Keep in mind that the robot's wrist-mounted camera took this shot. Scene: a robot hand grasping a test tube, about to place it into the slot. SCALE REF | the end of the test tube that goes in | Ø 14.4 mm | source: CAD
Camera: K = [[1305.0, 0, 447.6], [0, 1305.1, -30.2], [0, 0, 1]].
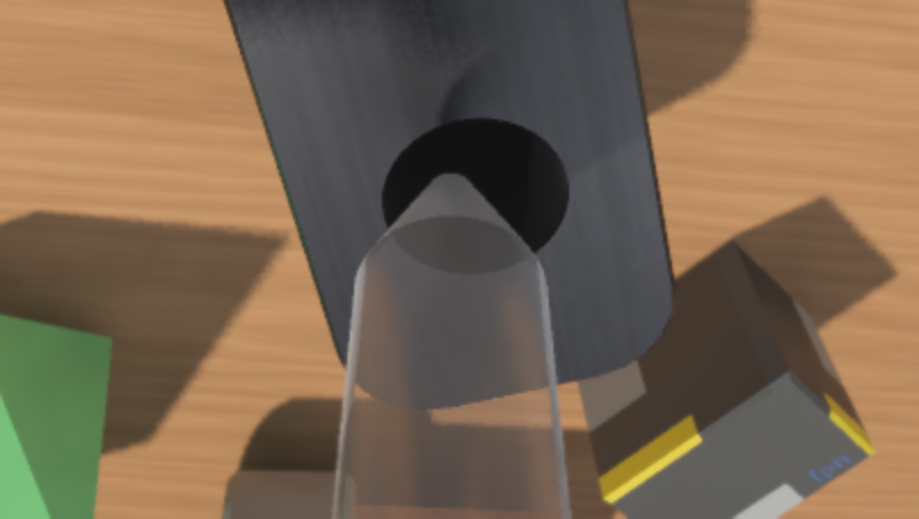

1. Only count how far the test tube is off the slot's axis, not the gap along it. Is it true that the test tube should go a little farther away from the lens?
Yes
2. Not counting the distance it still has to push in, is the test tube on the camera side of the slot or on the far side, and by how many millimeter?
On the camera side, 3.8 mm.
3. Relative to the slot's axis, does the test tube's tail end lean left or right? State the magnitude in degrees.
Left, 4.1°
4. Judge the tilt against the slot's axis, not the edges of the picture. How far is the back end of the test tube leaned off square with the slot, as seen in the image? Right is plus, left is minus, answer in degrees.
-4.1°
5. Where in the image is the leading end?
(450, 191)
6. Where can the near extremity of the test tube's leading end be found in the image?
(447, 173)
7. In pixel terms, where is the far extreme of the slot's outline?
(485, 273)
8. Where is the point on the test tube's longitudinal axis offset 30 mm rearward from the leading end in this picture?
(450, 474)
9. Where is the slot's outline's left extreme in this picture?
(382, 211)
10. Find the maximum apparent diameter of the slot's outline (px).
188 px
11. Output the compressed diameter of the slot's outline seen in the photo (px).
155 px
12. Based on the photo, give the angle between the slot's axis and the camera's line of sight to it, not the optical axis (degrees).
35.7°
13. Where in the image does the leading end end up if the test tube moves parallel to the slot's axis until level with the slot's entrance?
(447, 165)
